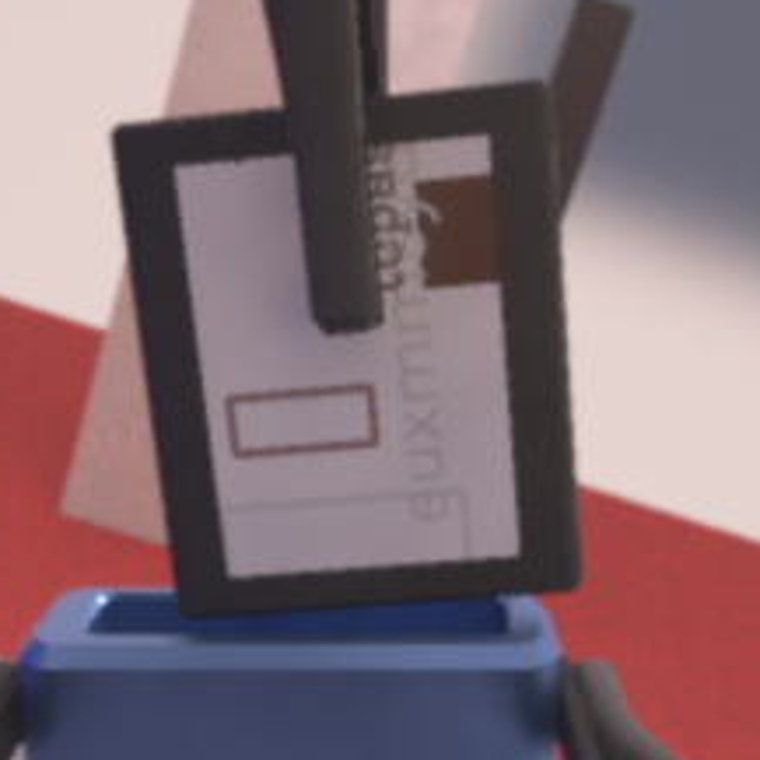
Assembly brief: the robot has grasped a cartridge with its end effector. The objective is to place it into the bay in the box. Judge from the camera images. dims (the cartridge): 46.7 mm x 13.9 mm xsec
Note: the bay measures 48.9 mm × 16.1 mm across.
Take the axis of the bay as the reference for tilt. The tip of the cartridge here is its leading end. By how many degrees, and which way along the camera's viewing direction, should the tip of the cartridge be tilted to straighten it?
2° away from the camera
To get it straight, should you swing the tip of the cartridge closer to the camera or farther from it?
farther
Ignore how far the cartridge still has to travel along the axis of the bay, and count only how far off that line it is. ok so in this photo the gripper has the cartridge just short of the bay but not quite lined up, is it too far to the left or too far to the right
too far to the right
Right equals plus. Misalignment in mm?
9.6 mm
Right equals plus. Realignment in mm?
-9.6 mm
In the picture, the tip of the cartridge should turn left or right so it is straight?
left
